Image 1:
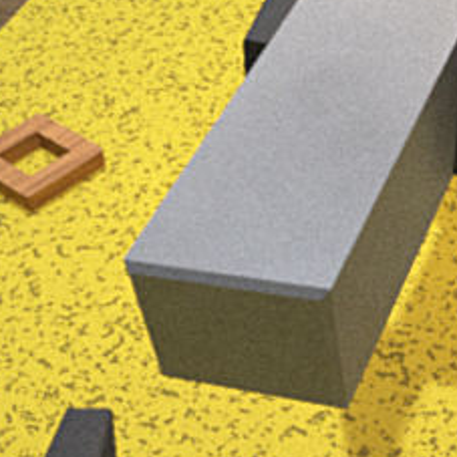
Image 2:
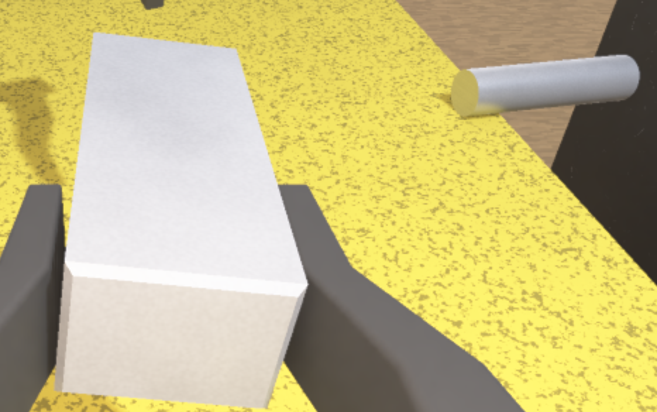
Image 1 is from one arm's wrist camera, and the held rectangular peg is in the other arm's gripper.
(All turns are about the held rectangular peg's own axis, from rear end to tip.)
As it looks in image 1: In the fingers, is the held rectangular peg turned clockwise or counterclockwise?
counterclockwise
